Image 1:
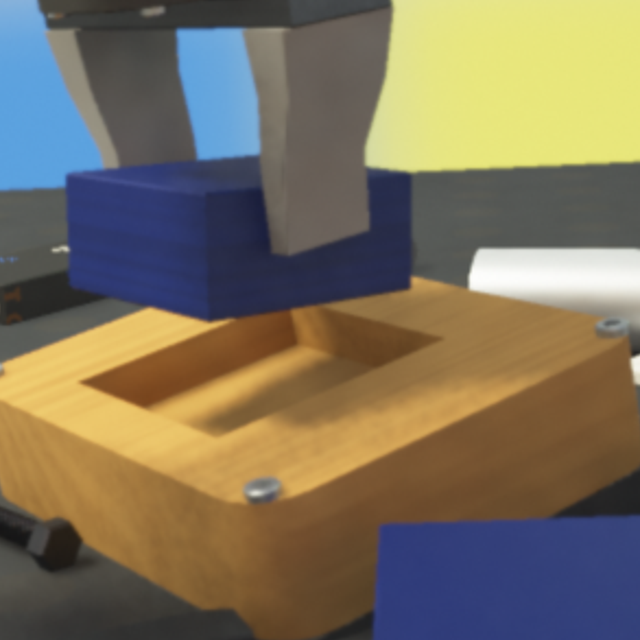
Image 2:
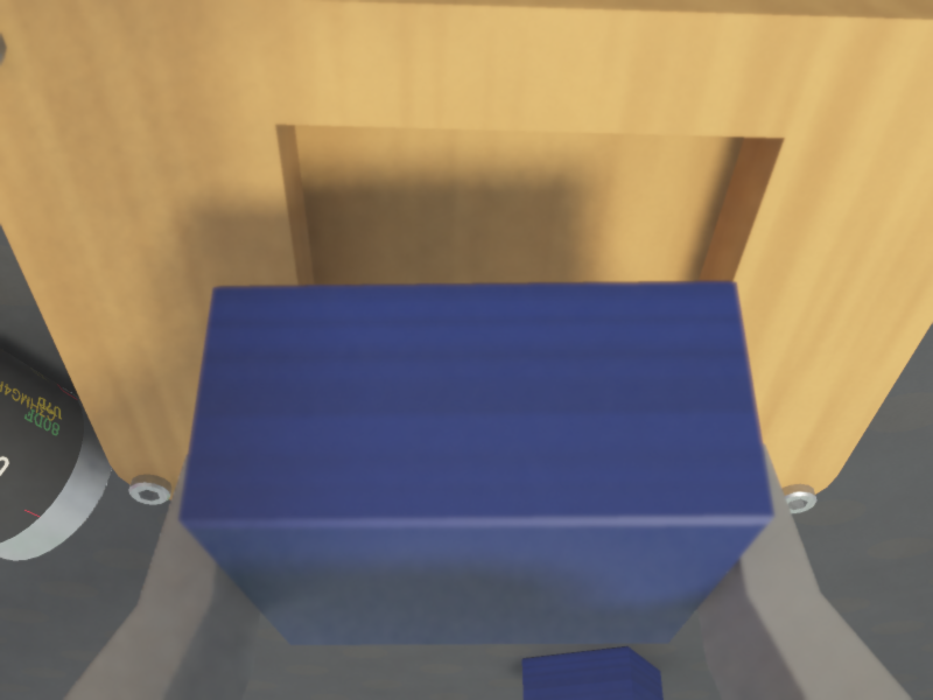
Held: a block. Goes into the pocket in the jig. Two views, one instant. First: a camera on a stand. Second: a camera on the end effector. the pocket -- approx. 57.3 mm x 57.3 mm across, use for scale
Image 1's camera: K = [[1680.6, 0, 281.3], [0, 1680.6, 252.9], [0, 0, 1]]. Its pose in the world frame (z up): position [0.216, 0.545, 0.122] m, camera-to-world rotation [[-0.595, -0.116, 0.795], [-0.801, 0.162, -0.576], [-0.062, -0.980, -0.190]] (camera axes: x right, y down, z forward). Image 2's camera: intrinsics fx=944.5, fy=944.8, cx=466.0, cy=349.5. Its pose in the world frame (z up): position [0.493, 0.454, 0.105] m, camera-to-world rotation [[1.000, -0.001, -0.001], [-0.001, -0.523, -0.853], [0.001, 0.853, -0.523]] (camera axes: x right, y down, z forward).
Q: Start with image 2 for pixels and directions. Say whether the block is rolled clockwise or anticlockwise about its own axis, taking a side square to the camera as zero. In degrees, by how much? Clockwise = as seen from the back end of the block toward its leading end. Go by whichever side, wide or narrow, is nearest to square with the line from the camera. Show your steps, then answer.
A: Across its leading end, its midline runs from x=271, y=395 to x=682, y=392
Square to the camera, that would run from x=270, y=395 to x=681, y=392
So it's rolled about 0°
Answer: 0°
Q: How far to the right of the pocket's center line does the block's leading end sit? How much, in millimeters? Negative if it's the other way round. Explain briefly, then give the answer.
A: Leading end at x=475, y=393, pocket at x=513, y=305
Gap along the axis ≈ 18.2 mm
Pushed straight in, it lands at x=474, y=284
Its miss has a component of 38.2 px to the left
Scale that way ≈ 7.49 px/mm
Offset = 38.2 / 7.49 = 5.1 mm
Answer: -5.1
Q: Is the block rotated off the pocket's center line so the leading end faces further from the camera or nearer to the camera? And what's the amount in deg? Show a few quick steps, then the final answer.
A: If it were straight, the block would be seen about 52° from end-on
It's seen about 64° from end-on
Its back end leans 64 - 52 = 12° further from the camera, so its leading end points nearer to the camera
Answer: 12° nearer
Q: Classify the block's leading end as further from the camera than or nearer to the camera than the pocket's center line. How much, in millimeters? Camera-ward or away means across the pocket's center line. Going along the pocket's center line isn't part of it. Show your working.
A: Image 2: leading end at x=475, y=393, pocket at x=513, y=305
Image 1: leading end at x=238, y=289, pocket at x=256, y=360
Let g be the gap along the axis, d the offset away from image 2's camera, and s the offset to the right in image 2
s ≈ -5.1 mm
In image 2 it looks 10.3 mm out along the axis: 0.73 g + 0.68 d + 0.02 s = 10.3
In image 1 it looks -0.7 mm across the axis (right is positive): 0.82 d - 0.58 s = -0.7
Solving: g = 18.4 mm, d = -4.5 mm
Answer: 4.5 mm nearer
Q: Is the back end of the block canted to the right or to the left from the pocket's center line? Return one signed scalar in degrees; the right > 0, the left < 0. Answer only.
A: -1
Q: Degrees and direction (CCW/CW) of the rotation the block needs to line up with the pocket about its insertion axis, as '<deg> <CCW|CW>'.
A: 3 CW
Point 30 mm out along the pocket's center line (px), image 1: x=229, y=226
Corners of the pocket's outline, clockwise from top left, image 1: x=76, y=382, x=288, y=298, x=445, y=338, x=216, y=438
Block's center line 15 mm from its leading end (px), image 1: x=236, y=216
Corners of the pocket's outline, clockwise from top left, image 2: x=275, y=124, x=784, y=137, x=679, y=431, x=317, y=425
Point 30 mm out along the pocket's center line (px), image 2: x=523, y=497
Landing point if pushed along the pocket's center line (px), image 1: x=255, y=371
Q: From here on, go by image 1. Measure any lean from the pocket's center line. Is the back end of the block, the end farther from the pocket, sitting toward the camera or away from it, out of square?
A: Away from it
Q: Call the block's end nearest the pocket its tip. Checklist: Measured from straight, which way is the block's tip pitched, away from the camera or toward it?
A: The tip is pitched 6° toward the camera.
